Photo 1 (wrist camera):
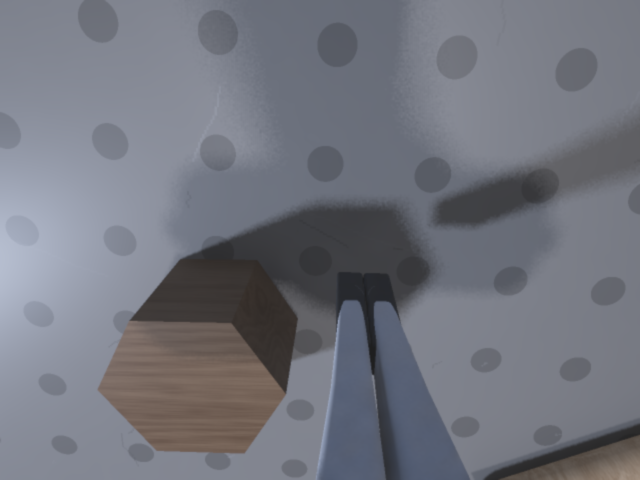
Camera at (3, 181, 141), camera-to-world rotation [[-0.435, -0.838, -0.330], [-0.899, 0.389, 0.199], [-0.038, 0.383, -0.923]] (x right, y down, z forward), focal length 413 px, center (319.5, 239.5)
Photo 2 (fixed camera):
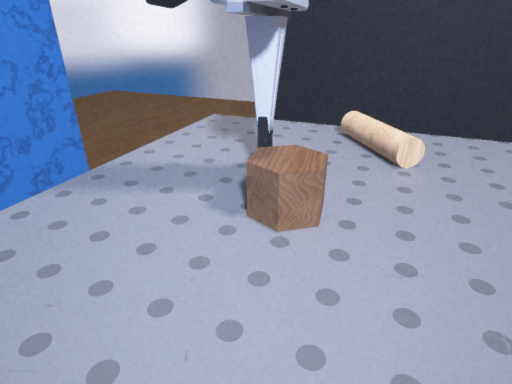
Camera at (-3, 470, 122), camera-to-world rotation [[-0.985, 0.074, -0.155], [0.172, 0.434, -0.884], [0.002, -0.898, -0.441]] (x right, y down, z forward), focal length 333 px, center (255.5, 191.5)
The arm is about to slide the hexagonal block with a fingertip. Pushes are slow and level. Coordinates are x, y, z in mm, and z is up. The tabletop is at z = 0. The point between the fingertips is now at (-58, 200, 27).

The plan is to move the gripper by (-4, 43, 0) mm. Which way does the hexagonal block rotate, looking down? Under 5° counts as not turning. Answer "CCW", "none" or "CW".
none

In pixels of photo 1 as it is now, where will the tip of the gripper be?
(249, 341)

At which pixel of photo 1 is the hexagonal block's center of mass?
(210, 349)

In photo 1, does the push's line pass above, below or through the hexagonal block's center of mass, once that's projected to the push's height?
Through it

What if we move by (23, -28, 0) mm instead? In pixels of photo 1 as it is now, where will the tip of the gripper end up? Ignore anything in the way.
(420, 183)

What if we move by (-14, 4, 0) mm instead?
(368, 323)
